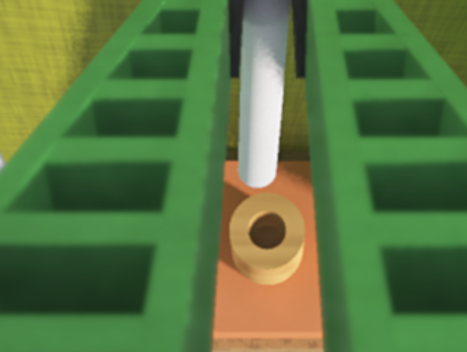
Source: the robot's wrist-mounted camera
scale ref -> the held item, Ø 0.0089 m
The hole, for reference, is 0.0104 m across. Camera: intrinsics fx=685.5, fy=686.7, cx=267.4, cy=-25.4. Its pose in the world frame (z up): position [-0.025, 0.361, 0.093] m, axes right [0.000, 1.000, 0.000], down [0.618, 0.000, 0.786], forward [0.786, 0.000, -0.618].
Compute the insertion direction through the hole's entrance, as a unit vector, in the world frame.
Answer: [1.00, 0.00, 0.00]
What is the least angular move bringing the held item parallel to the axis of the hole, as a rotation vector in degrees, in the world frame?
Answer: [0, 11, 3]
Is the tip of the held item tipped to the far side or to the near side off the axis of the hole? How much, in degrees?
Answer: 11 deg to the near side
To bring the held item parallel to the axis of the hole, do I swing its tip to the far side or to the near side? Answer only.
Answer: Far side
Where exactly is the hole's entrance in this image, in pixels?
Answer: (267, 229)
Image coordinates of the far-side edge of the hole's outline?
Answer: (266, 210)
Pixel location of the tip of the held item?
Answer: (256, 170)
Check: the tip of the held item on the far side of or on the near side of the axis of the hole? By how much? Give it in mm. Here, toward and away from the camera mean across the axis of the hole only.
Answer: 4.0 mm to the far side
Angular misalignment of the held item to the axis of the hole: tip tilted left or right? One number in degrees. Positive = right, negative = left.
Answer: -3
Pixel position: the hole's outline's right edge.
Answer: (286, 229)
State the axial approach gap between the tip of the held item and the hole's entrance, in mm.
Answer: 30.8
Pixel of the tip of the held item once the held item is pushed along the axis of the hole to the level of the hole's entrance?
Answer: (258, 215)
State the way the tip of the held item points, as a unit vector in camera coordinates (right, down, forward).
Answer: [-0.04, 0.76, 0.65]
